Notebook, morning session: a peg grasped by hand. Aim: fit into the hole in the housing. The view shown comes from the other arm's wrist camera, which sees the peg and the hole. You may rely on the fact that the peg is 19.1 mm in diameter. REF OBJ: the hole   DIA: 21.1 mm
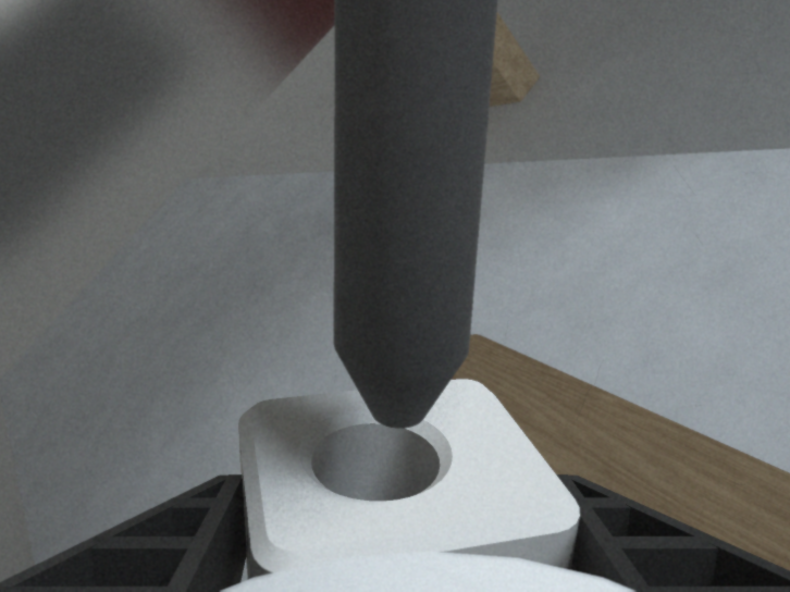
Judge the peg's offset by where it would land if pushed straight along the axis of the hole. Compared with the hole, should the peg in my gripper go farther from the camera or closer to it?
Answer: It should go farther from the camera.
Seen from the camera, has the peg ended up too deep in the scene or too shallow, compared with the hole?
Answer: Too shallow
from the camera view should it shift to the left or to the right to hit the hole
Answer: to the left
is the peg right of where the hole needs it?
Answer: yes
